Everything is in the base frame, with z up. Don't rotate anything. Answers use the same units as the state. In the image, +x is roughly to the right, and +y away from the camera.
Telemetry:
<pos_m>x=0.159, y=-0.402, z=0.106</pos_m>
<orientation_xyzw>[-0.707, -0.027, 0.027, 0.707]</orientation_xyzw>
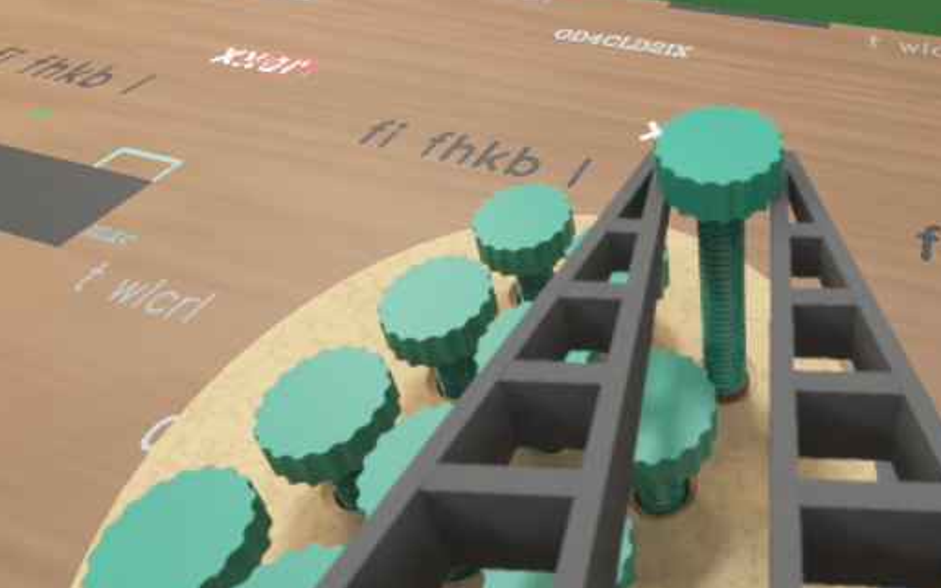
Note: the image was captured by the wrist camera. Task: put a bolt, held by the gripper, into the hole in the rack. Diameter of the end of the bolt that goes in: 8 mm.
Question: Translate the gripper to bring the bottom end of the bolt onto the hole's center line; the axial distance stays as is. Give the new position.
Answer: x=0.159, y=-0.401, z=0.106
